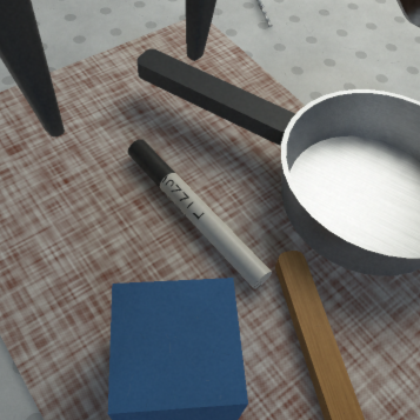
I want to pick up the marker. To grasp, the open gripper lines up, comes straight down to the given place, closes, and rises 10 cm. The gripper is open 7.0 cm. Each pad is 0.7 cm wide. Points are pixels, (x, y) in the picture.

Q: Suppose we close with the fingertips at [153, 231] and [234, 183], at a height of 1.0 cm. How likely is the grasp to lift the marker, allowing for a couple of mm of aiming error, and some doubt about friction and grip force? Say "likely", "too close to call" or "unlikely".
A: too close to call
